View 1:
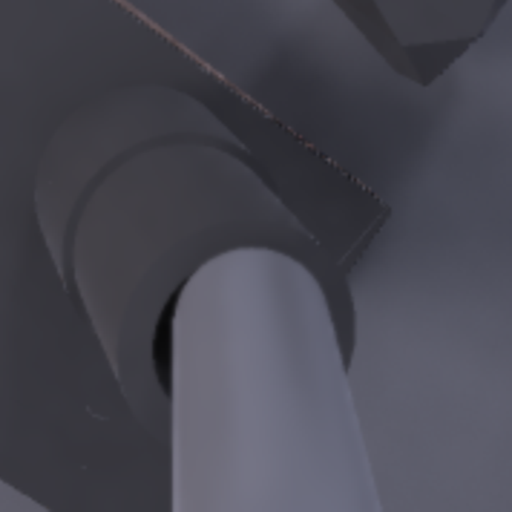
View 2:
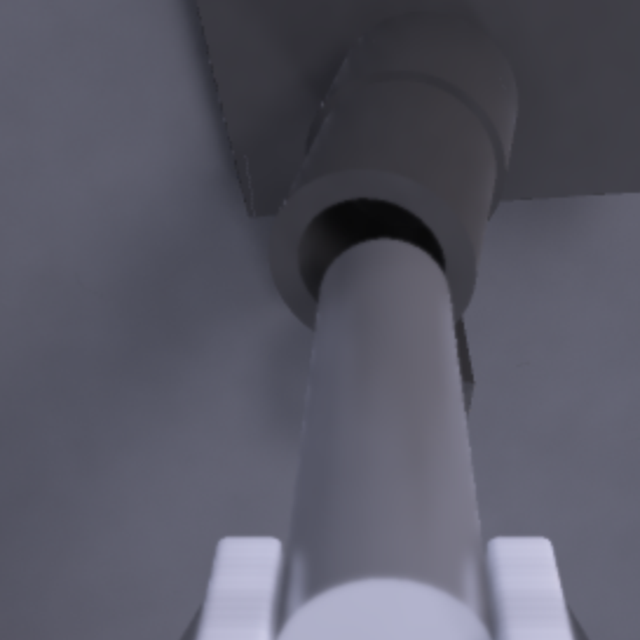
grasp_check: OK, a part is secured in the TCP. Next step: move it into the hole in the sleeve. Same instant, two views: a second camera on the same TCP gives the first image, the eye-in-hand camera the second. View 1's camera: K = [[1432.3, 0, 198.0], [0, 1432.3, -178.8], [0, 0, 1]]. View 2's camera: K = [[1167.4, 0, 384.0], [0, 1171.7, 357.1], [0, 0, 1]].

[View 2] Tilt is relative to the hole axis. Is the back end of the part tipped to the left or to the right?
right
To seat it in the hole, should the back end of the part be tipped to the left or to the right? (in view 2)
left
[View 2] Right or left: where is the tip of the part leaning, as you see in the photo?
left
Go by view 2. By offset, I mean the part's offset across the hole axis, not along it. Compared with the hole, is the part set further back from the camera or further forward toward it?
Further back
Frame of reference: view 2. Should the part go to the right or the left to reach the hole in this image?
The left
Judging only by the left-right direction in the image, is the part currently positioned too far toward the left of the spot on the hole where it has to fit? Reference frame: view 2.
No
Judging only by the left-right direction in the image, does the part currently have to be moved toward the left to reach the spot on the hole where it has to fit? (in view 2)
Yes
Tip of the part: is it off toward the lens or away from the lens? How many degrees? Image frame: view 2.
Away from the lens, 12°
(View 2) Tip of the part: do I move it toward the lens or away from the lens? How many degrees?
Toward the lens, 12°
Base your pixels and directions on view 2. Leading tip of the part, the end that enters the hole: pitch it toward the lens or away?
Toward the lens
